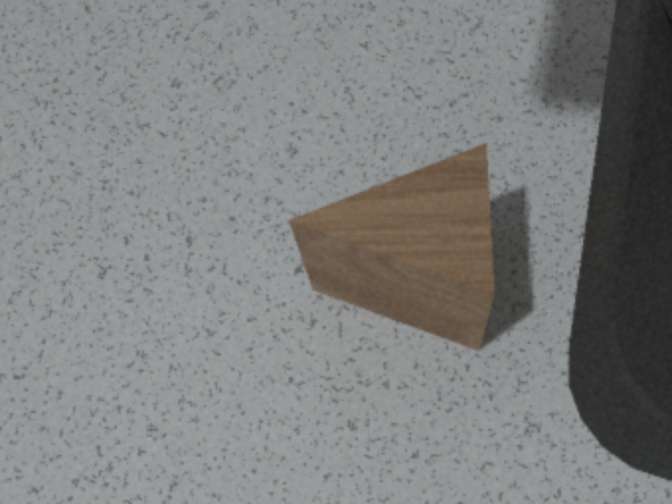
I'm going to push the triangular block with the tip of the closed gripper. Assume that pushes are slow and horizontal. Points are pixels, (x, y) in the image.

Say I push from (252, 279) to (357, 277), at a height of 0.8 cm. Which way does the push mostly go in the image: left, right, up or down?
right

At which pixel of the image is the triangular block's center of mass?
(422, 256)

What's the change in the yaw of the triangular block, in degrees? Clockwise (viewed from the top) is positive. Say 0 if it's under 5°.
0
